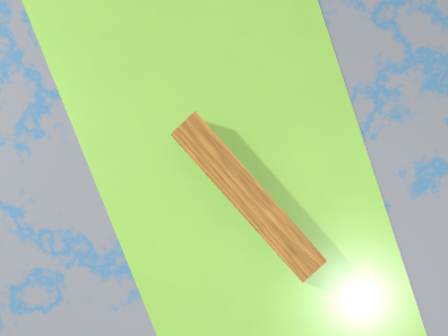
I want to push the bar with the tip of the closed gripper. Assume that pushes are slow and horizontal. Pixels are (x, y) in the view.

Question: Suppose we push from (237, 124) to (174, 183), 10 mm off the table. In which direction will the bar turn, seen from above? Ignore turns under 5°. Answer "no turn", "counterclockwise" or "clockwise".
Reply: counterclockwise
